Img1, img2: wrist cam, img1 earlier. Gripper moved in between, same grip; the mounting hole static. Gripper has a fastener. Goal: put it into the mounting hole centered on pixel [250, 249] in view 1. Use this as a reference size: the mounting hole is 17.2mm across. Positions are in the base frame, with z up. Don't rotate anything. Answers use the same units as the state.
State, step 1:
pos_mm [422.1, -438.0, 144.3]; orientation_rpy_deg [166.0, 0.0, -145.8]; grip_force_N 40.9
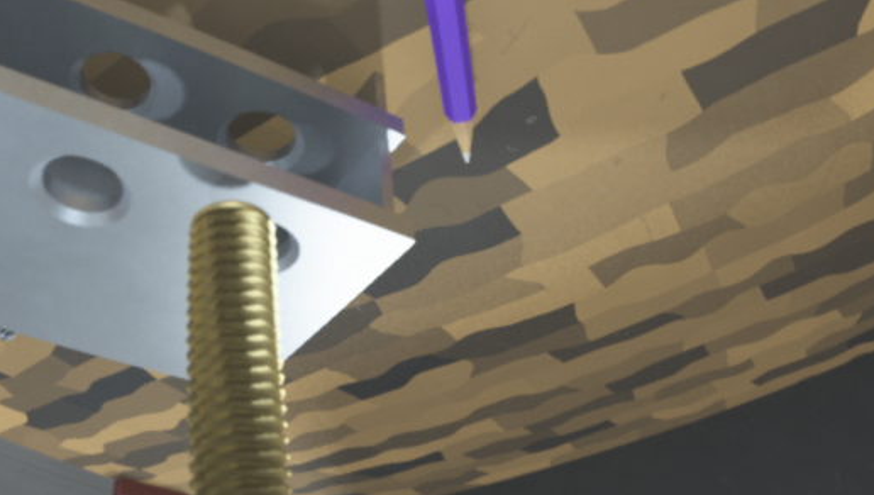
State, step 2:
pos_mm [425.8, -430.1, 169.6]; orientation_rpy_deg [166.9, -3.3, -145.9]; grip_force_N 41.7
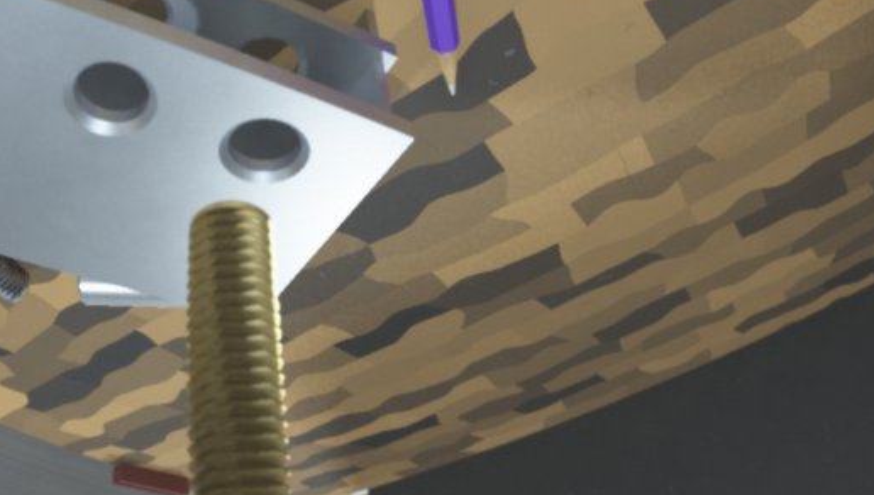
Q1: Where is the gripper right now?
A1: [425.8, -430.1, 169.6]

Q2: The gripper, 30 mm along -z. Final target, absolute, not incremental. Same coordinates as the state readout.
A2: [425.8, -430.1, 139.6]

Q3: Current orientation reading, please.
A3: [166.9, -3.3, -145.9]

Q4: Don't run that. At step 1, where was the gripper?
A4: [422.1, -438.0, 144.3]
